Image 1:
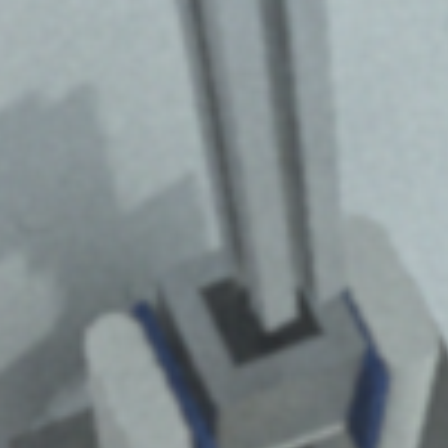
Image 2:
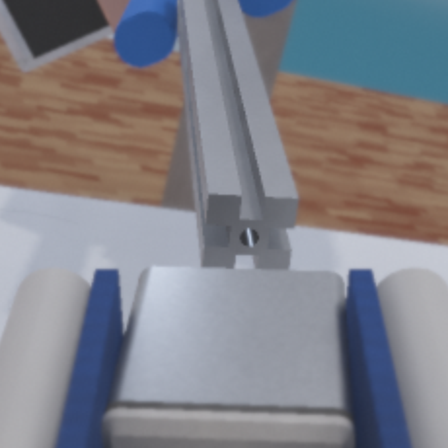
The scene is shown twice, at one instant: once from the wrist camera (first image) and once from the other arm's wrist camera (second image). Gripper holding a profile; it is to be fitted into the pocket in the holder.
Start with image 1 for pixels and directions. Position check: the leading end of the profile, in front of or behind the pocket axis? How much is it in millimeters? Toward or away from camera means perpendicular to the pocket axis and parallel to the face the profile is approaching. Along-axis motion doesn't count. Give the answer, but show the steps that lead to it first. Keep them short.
Image 1: tip at x=285, y=275, pocket at x=260, y=311
Image 2: tip at x=249, y=237, pocket at x=241, y=354
Let g be the gap along the axis, d the offset away from image 1's camera, and s the offset to the right in image 1
s ≈ 2.2 mm
In image 1 it looks 4.4 mm out along the axis: 0.44 g + 0.9 d - 0.01 s = 4.4
In image 2 it looks 13.1 mm out along the axis: 0.57 g - 0.67 d + 0.48 s = 13.1
Solving: g = 17.1 mm, d = -3.4 mm
So: 3.4 mm in front
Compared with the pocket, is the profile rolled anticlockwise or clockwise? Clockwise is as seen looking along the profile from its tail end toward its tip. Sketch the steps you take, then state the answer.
Across its tip, its midline runs from x=246, y=296 to x=325, y=254
Matched to the pocket, that would run from x=244, y=293 to x=326, y=257
So it's rolled about 5° anticlockwise
So: anticlockwise
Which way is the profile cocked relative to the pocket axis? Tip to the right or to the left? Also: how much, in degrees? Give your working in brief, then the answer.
Tip at x=285, y=275
50 mm back along its center line: x=255, y=43
If it were straight, that would be at x=327, y=28
The difference has a component of 69.0 px to the left
At about 11.05 px/mm, that's 69.0 / 11.05 = 6.2 mm
Its tail end leans asin(6.2 / 50) = 7° that way, so its tip points to the right
So: 7° right
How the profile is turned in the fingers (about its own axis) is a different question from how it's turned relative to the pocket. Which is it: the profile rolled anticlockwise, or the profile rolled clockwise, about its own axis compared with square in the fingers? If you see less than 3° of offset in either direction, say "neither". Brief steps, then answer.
Across its tip, its midline runs from x=246, y=296 to x=325, y=254
Square in the fingers, that would run from x=240, y=277 to x=330, y=273
So it's rolled about 28° anticlockwise
So: anticlockwise
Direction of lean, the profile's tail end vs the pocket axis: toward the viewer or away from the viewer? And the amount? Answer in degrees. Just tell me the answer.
3° toward
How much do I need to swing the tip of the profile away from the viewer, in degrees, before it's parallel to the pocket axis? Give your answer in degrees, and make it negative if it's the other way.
-3
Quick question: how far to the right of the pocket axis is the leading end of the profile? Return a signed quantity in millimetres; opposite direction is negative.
2.2
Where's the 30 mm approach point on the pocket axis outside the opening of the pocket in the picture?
x=278, y=190
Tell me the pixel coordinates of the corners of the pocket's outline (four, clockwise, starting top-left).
x=197, y=288, x=285, y=255, x=324, y=334, x=235, y=368
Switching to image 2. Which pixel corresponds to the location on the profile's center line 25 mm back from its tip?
x=232, y=153
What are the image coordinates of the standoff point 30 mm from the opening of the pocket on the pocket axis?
x=252, y=217
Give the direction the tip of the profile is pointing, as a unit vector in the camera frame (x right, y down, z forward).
[0.07, 0.59, -0.80]
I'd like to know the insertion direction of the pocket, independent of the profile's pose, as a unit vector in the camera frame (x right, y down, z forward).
[-0.06, 0.62, -0.79]
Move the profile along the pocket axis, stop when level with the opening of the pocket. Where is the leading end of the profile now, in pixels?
x=241, y=320
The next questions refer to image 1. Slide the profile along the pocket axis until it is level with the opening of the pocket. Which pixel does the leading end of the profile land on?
x=274, y=339
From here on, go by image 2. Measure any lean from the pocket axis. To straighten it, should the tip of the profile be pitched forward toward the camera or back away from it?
The tip should be pitched back away from the camera.
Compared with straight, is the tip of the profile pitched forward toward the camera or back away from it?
The tip is pitched forward toward the camera.
